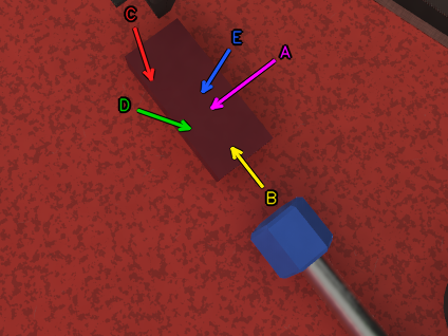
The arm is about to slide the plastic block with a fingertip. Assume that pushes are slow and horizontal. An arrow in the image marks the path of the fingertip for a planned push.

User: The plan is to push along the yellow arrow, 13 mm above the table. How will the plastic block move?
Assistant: It slides along with almost no turn.
